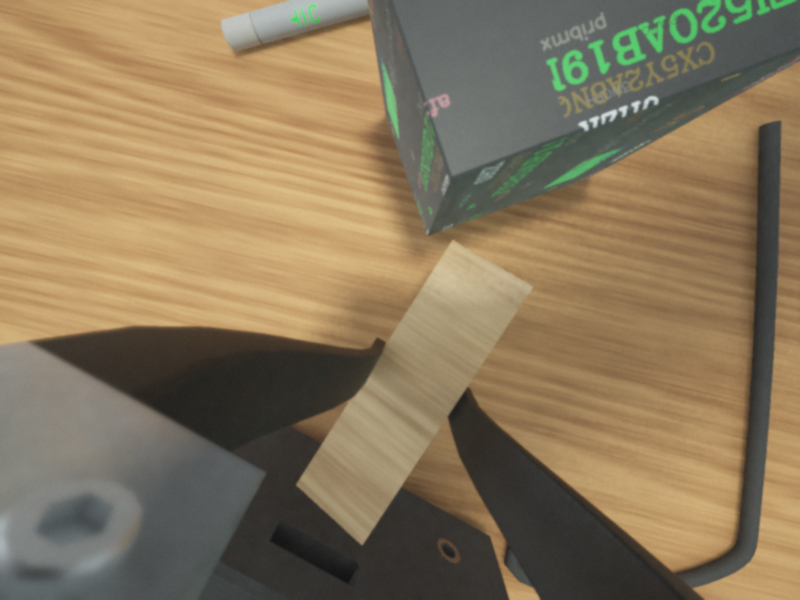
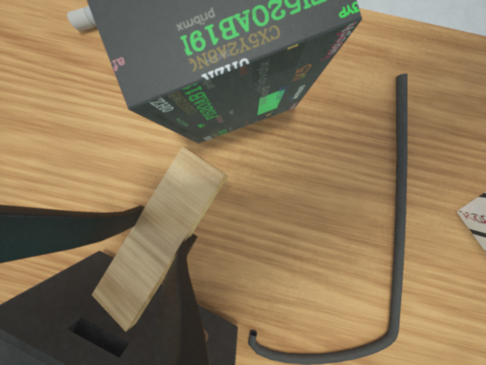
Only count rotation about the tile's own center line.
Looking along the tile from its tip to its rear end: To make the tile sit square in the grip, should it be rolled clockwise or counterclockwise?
clockwise
